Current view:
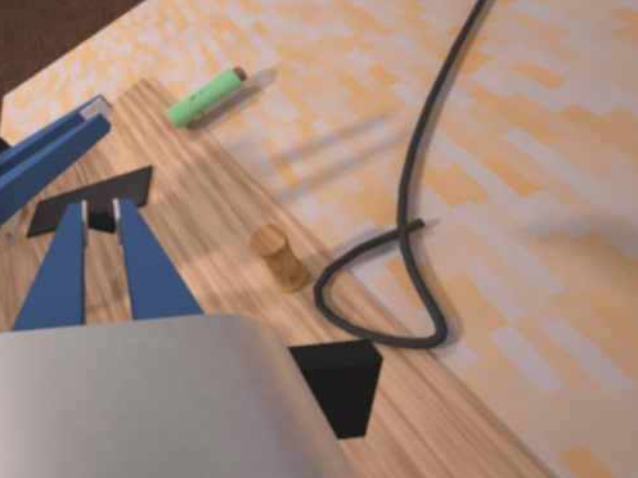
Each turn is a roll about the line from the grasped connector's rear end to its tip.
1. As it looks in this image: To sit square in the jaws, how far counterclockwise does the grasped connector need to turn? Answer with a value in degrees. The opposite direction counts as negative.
+18
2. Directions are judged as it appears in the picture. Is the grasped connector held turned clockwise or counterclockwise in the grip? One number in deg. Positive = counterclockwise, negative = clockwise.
-18
